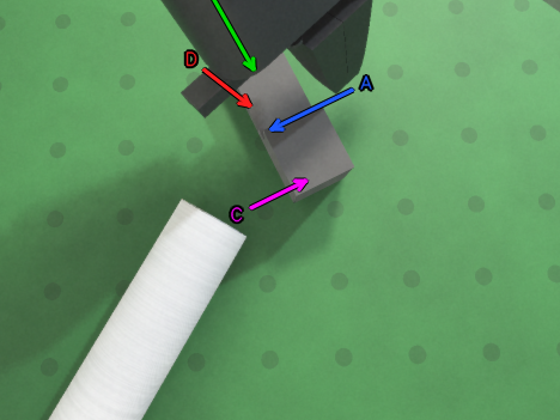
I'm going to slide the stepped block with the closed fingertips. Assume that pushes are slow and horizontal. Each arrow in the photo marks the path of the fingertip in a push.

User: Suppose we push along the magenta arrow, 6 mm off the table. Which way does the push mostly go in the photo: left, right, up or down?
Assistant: right

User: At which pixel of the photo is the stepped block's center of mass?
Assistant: [292, 133]

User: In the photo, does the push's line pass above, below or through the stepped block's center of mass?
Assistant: Below it

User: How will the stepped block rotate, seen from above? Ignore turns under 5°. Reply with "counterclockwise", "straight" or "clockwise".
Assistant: counterclockwise
